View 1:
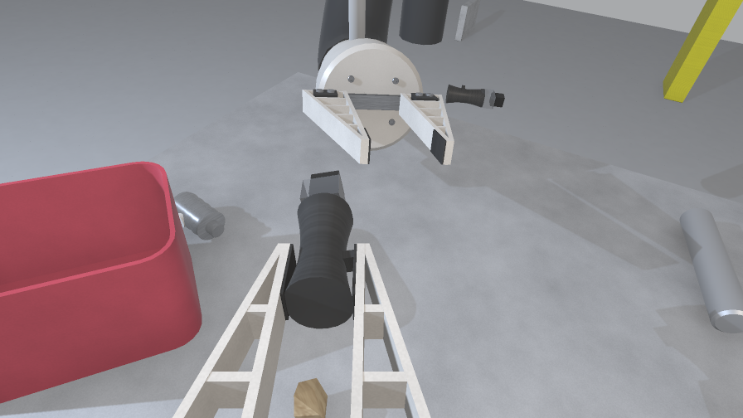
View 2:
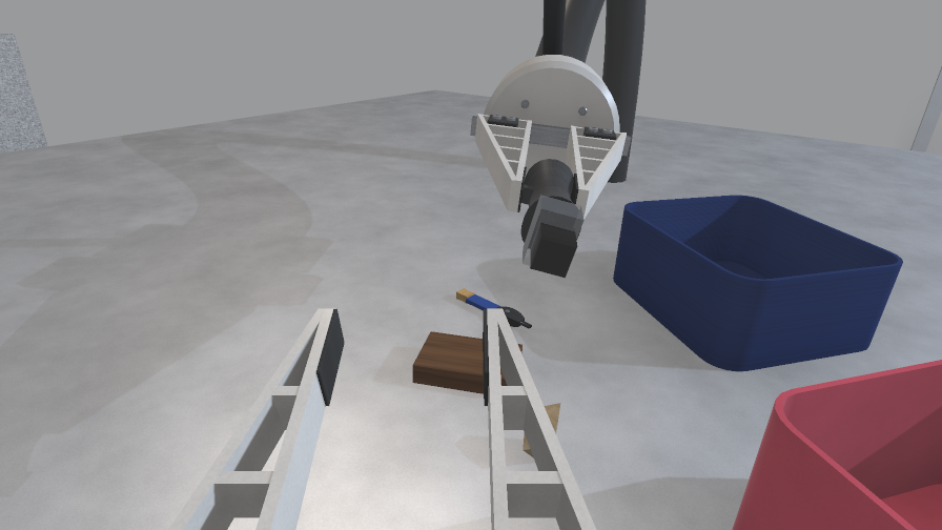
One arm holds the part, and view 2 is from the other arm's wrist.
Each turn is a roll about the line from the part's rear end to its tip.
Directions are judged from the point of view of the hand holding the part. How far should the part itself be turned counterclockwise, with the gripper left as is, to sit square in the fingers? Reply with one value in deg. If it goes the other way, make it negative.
-9
